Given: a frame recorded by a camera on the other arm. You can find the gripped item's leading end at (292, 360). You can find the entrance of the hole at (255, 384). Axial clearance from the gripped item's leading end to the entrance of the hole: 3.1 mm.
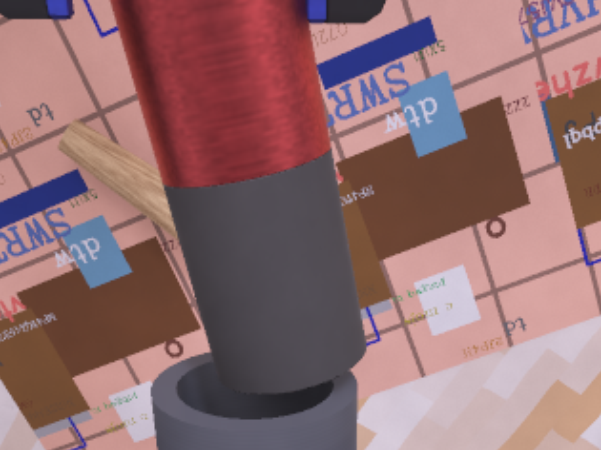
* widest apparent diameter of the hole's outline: 157 px
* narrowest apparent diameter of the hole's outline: 64 px
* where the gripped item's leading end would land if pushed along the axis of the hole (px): (293, 381)
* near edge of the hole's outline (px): (254, 419)
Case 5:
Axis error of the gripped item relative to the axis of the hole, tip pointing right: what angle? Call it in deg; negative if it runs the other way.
11
